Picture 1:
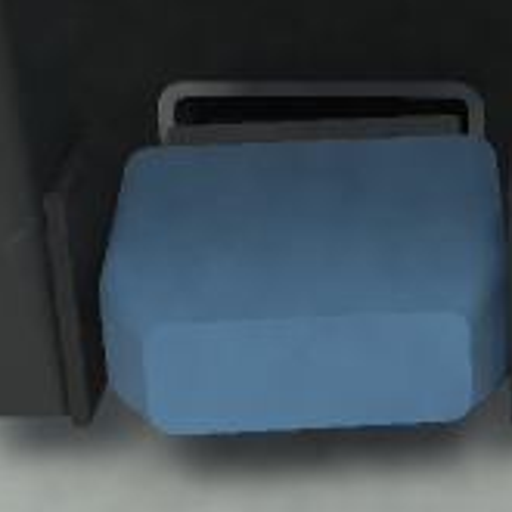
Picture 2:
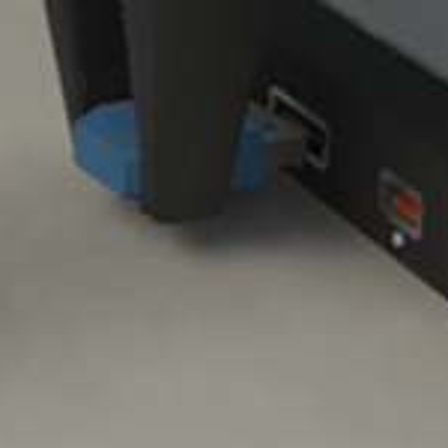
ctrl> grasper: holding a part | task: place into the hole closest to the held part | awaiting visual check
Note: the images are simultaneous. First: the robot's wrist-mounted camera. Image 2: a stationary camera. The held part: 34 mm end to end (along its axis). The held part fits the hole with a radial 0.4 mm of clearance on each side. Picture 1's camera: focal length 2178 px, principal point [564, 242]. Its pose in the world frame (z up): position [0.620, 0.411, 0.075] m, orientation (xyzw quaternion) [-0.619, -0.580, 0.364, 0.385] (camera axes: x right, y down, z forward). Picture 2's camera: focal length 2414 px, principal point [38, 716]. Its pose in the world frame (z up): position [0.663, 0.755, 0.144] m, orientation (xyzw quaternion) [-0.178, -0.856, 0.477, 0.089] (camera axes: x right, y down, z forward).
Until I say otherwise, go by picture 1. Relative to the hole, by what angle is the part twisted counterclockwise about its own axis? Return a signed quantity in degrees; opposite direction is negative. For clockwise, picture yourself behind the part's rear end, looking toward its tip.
0

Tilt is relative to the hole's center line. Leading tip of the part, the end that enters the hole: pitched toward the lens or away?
Away

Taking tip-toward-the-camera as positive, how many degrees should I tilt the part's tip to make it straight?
2 degrees

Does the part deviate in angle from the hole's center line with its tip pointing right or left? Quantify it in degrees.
6° left

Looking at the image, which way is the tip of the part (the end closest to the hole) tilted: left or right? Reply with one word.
left
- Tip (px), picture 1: [315, 150]
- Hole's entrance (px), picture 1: [322, 132]
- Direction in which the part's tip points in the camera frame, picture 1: [-0.09, -0.43, 0.90]
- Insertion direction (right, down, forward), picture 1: [0.01, -0.44, 0.90]
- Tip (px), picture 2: [277, 129]
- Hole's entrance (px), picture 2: [298, 127]
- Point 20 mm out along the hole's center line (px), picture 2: [188, 141]
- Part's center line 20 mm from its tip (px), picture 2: [172, 146]
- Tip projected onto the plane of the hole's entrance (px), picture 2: [298, 126]
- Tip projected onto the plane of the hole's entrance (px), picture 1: [321, 129]
